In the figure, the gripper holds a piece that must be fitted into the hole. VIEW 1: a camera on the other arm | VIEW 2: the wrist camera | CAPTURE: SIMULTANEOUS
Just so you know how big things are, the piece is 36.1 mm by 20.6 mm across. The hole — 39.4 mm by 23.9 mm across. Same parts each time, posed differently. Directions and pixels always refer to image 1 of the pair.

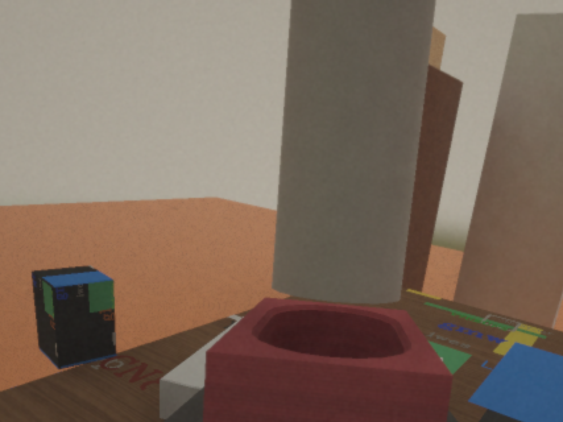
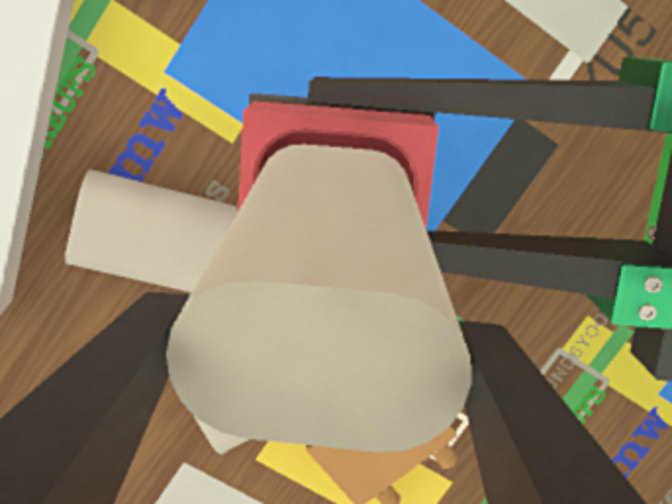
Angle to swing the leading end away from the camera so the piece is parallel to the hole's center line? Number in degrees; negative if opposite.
0

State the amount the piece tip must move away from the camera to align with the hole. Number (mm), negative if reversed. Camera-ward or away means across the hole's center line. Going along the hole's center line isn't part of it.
0.0

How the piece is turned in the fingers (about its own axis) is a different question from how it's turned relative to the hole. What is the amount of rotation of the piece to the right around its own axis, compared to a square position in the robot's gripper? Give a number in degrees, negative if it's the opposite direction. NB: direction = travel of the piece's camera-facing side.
0

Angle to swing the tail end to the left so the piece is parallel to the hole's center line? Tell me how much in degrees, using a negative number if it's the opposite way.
0
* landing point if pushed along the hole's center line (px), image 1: (332, 325)

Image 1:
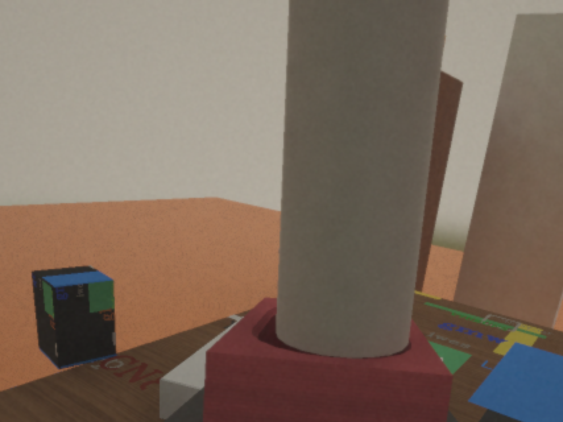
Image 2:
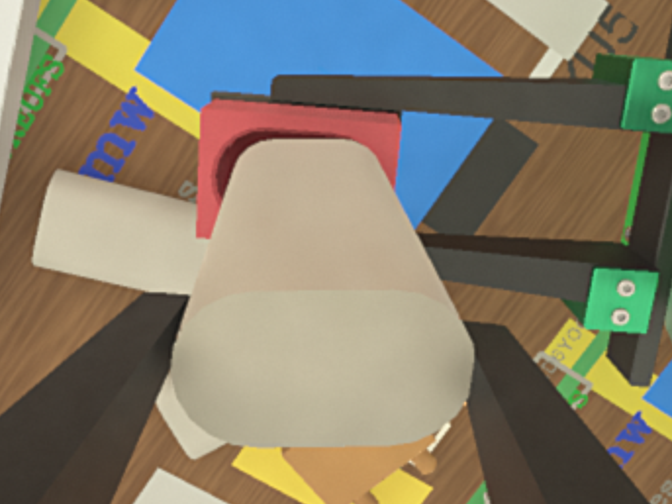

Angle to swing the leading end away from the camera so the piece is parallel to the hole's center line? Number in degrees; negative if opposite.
-5

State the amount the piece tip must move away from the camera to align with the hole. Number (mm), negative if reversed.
2.9

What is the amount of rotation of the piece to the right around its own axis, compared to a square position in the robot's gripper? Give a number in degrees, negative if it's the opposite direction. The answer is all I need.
4

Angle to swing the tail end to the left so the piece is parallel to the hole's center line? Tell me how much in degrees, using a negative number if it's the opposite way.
-1
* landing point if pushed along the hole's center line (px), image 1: (338, 329)

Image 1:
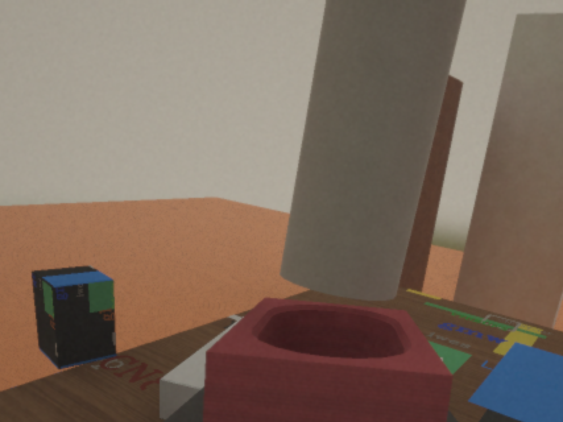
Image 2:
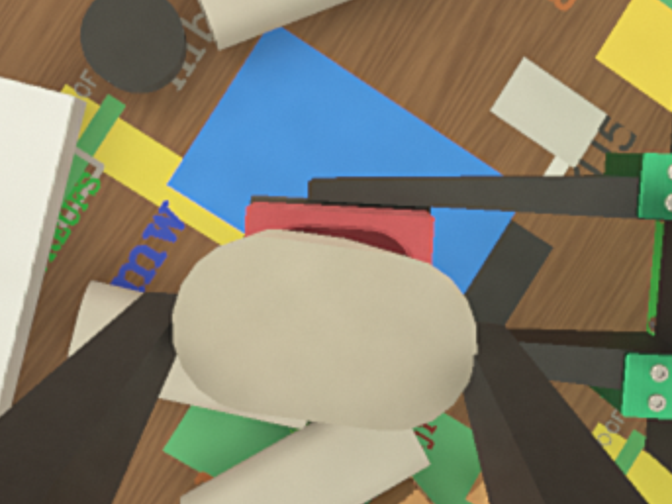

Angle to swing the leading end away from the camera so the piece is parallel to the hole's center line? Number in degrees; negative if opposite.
-4

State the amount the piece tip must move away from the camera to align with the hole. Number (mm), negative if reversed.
-7.3

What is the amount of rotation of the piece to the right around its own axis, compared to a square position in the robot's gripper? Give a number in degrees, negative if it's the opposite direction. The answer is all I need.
-3

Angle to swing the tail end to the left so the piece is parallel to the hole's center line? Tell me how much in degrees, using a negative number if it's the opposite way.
6
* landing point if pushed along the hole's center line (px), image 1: (338, 318)
